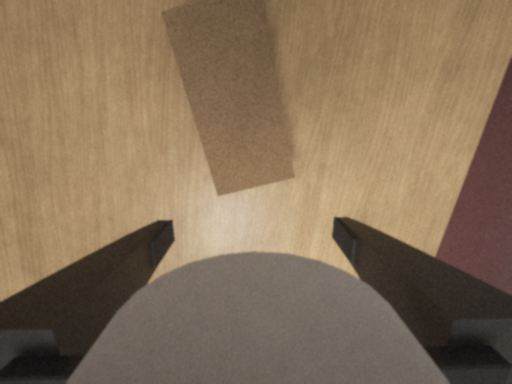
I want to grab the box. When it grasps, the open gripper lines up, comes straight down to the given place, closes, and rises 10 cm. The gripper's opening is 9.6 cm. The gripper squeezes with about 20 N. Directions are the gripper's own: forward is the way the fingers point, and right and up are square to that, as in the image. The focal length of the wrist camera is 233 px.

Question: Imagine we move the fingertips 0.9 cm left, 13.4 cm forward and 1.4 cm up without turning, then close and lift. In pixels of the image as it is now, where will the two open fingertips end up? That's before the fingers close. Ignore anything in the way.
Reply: [202, 167] and [286, 166]

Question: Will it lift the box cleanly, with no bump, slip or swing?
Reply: No.

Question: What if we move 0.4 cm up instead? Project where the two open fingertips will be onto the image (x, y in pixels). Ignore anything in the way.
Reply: [173, 223] and [333, 220]

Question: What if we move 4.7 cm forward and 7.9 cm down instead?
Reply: [200, 288] and [308, 286]
